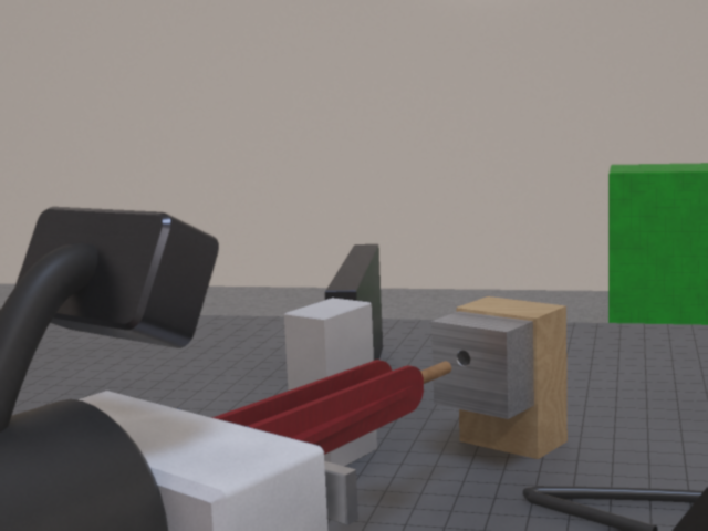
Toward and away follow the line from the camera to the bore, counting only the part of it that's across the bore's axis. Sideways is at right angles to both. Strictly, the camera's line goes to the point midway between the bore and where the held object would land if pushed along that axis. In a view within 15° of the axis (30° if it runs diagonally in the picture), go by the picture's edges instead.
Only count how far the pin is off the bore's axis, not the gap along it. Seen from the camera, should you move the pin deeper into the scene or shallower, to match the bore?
Deeper

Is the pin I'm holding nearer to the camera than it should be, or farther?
It's nearer than it should be.

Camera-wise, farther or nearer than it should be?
Nearer
